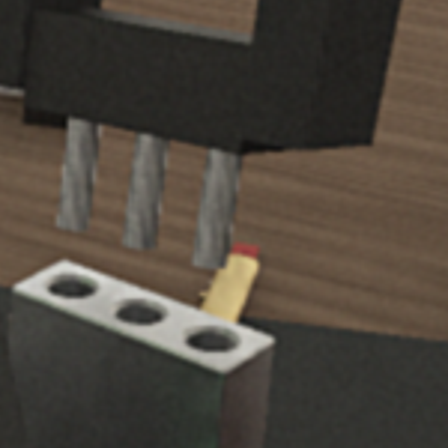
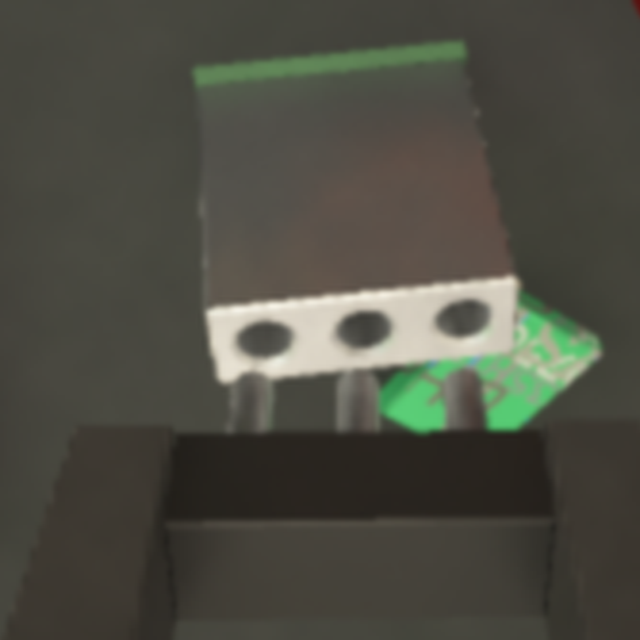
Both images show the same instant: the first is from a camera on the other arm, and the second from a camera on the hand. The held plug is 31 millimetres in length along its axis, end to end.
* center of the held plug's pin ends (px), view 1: (138, 245)
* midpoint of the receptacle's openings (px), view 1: (139, 311)
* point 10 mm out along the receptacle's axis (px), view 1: (143, 247)
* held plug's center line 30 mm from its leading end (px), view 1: (166, 32)
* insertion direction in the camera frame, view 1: [0.01, 0.91, 0.42]
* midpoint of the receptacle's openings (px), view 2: (365, 334)
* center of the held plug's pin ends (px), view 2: (357, 385)
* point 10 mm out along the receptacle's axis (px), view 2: (373, 396)
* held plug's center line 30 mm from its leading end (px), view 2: (359, 565)
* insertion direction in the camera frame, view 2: [-0.10, -0.76, 0.64]
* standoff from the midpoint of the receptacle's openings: 9.3 mm
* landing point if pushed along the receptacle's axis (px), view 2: (350, 327)
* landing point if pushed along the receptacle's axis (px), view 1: (135, 304)
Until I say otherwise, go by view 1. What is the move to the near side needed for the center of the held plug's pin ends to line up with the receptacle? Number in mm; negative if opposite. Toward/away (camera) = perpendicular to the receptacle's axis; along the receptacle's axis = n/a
2.1
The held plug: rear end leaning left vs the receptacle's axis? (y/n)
no
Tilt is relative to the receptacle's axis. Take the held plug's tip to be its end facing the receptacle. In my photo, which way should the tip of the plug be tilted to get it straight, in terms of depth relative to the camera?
Away from the camera
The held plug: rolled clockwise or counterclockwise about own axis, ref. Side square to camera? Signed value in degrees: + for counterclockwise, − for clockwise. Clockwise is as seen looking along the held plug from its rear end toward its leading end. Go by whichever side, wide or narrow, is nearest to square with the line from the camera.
-36
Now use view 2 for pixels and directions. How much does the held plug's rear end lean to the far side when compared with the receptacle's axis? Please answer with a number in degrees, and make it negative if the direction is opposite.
-14
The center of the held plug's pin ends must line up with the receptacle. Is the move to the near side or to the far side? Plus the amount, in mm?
far side, 1.4 mm
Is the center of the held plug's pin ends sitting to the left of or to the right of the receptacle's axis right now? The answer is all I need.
left
